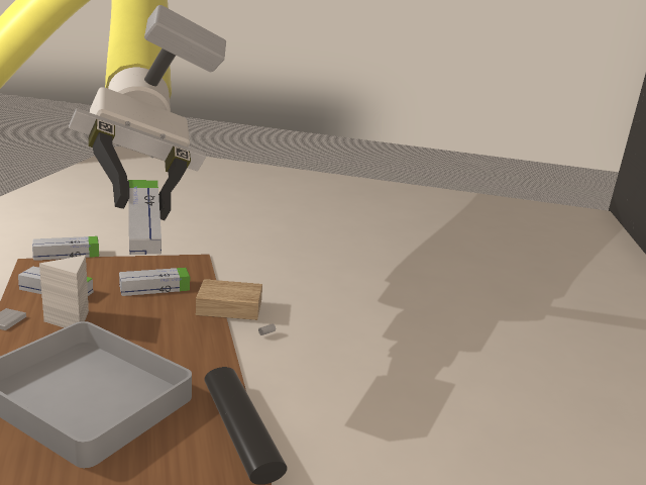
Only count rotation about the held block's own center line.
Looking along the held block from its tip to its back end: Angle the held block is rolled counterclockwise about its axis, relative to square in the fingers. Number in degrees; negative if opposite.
22
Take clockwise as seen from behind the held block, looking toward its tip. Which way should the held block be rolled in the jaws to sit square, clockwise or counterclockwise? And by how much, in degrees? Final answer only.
Counterclockwise, 22°
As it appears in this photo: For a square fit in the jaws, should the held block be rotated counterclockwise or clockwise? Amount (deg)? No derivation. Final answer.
Clockwise, 22°
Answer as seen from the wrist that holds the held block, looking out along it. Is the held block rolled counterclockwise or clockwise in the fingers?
Clockwise
